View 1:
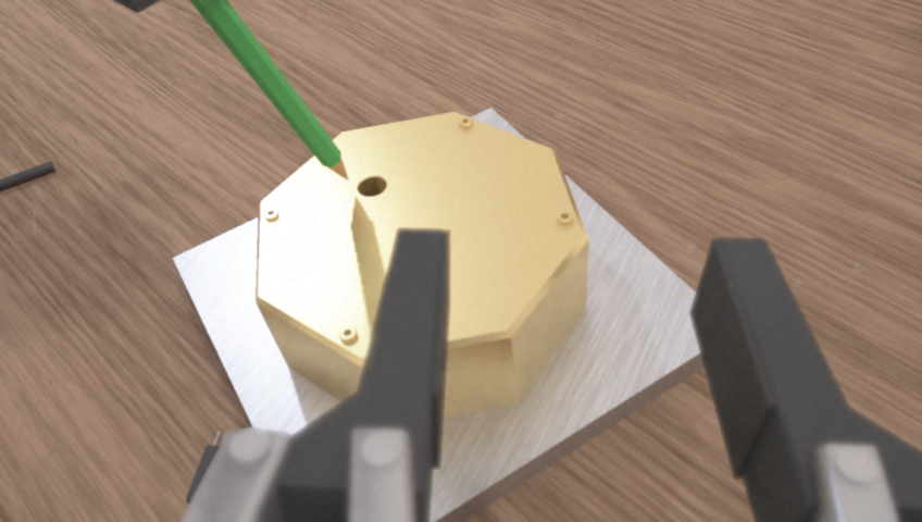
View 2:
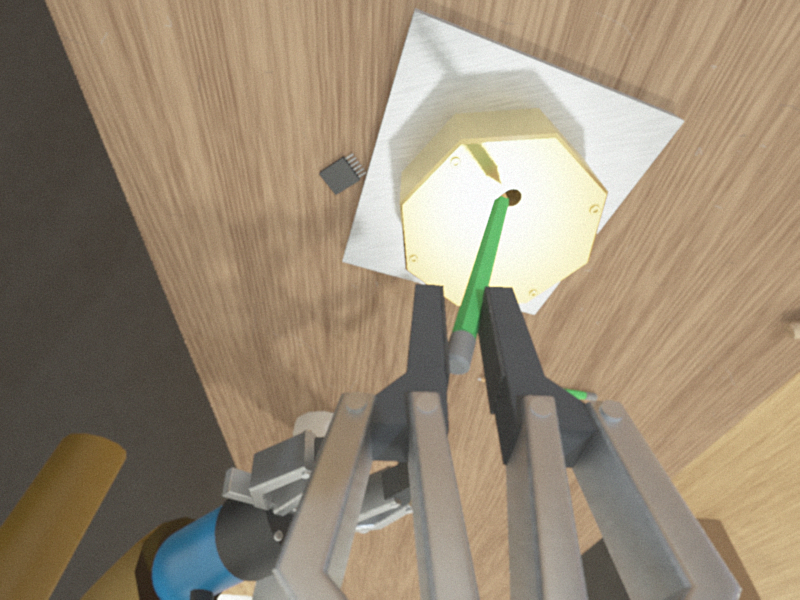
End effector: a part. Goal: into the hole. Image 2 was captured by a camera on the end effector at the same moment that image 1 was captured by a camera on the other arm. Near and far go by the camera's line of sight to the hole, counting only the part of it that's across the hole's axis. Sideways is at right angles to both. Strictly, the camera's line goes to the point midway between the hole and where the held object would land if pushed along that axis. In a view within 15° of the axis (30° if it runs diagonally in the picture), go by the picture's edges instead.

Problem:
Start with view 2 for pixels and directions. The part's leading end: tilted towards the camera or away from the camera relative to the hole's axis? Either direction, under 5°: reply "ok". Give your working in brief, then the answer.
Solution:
Leading end at (504, 192)
50 mm back along its center line: (489, 244)
If it were straight, that would be at (525, 255)
The difference has a component of 18.6 px towards the camera
At about 2.12 px/mm, that's 18.6 / 2.12 = 8.8 mm
Its back end leans asin(8.8 / 50) = 10° that way, so its leading end points away from the camera
So: Away
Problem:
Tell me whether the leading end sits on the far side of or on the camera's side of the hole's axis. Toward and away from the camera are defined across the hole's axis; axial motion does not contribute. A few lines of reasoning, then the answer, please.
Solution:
View 2: leading end at (504, 192), hole at (511, 198)
View 1: leading end at (348, 180), hole at (372, 186)
Let g be the gap along the axis, d the offset away from view 2's camera, and s the offset to the right in view 2
s ≈ -2.5 mm
In view 2 it looks -3.6 mm out along the axis: 0.51 g + 0.86 d + 0.01 s = -3.6
In view 1 it looks 3.7 mm out along the axis: 0.74 g - 0.32 d + 0.59 s = 3.7
Solving: g = 4.1 mm, d = -6.6 mm
So: Camera's side
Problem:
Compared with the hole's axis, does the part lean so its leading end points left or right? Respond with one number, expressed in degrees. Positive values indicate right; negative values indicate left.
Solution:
13
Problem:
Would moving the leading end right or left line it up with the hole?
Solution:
Right
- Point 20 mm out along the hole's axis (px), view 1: (359, 139)
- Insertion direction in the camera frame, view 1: [0.10, 0.65, 0.75]
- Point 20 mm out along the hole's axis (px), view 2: (519, 219)
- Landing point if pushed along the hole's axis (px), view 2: (502, 188)
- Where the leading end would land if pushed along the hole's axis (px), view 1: (351, 189)
